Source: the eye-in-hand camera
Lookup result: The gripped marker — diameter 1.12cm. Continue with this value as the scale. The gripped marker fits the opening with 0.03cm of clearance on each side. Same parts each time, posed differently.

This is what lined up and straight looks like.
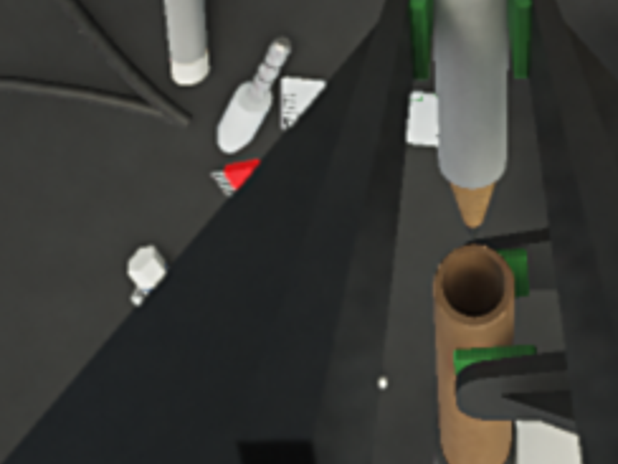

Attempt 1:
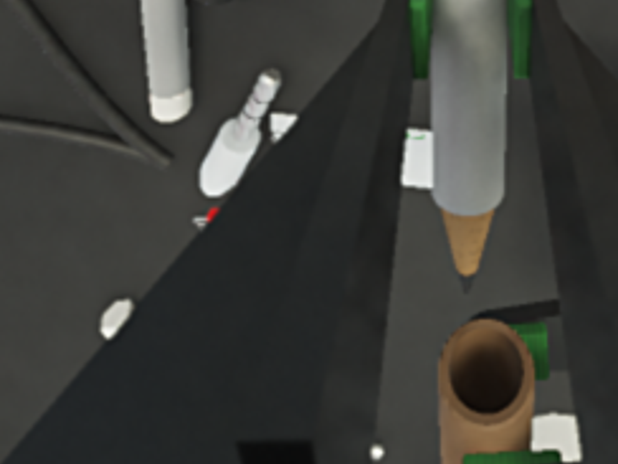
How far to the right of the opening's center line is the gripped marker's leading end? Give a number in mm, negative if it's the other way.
-3
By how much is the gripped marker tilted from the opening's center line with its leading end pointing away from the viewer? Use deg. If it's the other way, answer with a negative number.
-9
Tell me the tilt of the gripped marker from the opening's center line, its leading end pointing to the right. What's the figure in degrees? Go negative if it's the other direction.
-1
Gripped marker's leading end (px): (466, 290)
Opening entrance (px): (486, 368)

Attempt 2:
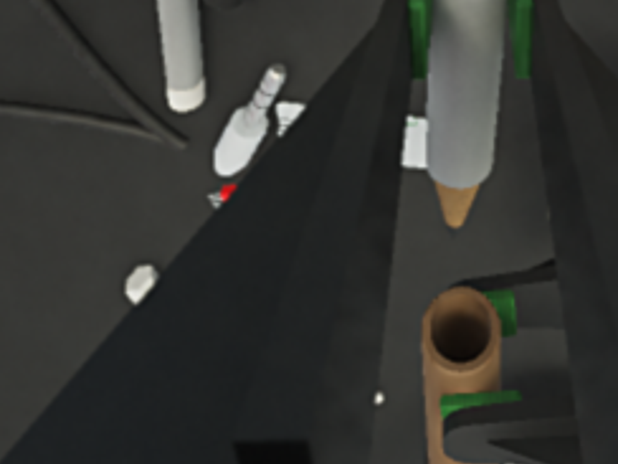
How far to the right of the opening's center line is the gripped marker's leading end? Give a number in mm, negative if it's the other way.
-1
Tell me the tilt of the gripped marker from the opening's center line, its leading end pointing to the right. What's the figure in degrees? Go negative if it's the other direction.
-4
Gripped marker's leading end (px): (453, 236)
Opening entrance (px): (460, 327)

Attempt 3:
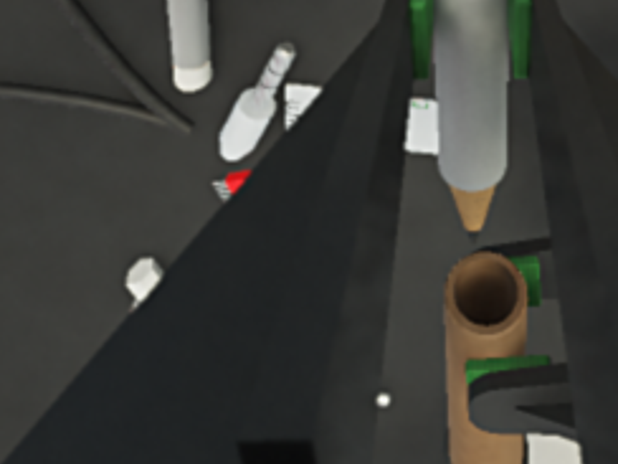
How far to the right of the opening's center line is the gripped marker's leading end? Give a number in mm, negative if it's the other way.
-2
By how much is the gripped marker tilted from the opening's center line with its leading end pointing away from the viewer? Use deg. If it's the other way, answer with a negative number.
0
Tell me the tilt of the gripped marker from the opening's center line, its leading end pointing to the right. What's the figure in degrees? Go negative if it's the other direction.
0
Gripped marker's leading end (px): (473, 241)
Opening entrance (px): (485, 290)

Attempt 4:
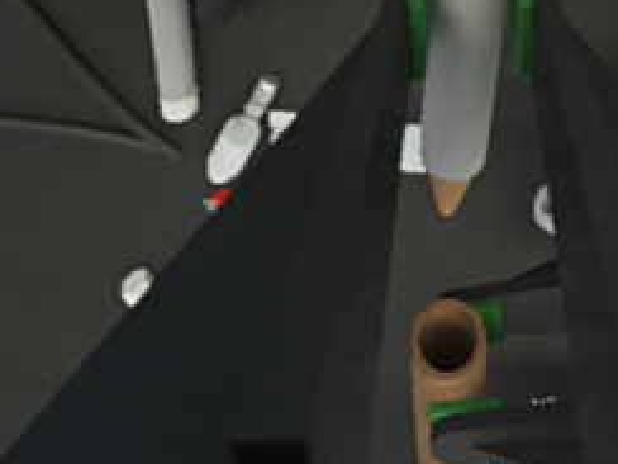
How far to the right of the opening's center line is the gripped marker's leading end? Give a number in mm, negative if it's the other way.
0
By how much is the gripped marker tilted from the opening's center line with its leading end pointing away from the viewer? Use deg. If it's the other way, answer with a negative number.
2
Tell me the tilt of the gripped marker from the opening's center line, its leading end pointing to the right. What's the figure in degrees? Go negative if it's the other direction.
-6
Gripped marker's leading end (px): (444, 223)
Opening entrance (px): (447, 337)

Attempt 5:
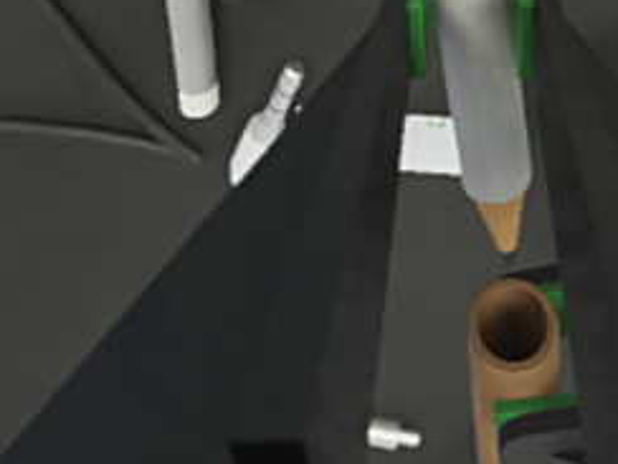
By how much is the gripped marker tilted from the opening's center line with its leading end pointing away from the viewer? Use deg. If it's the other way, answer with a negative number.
-4
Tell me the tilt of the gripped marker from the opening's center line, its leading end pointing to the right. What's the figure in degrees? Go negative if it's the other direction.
4
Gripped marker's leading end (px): (509, 264)
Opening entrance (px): (512, 322)
